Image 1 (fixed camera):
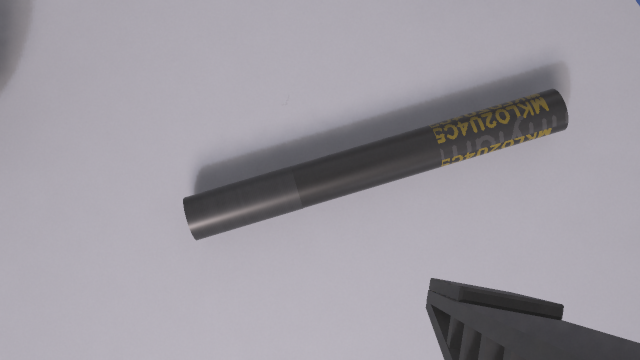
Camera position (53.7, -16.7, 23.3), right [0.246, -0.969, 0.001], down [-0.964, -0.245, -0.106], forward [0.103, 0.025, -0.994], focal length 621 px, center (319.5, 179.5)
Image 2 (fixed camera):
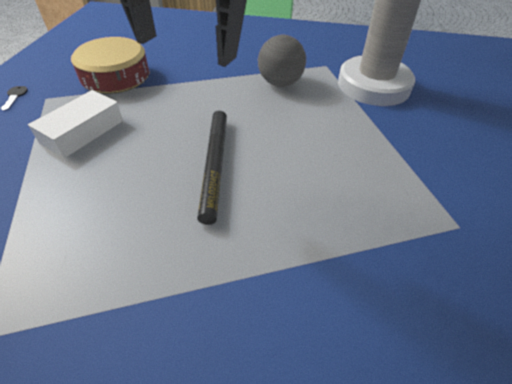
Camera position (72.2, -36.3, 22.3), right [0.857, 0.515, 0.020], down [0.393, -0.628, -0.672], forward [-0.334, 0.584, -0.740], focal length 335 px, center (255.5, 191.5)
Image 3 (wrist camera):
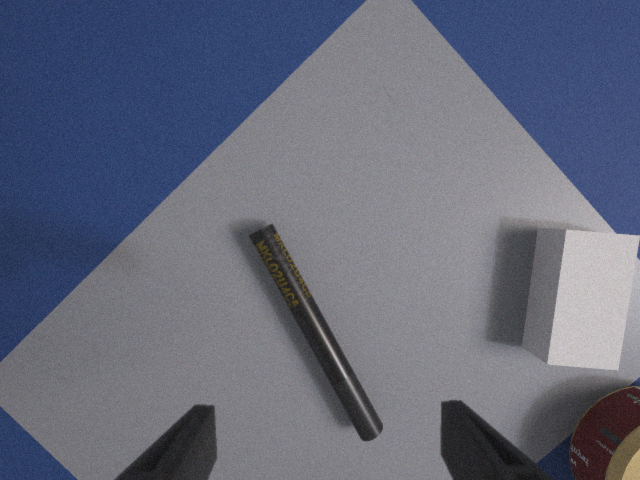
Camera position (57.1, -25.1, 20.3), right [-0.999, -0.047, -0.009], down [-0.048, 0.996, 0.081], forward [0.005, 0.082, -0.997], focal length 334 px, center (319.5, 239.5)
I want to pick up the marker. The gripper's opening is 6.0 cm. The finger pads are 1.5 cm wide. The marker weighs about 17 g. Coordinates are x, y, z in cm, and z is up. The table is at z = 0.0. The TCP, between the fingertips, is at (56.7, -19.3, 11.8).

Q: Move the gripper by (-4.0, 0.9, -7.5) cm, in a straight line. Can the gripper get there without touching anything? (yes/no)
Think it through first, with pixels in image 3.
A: Path of the gripper's tip: (327, 429) to (406, 351)
Height above the table: 11.8 cm to 4.2 cm
Nothing is in the way.
Answer: yes

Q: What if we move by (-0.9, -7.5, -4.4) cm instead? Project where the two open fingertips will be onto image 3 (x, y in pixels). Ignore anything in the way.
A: (280, 172) and (438, 168)

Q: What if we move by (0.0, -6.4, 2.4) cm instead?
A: (182, 183) and (513, 175)
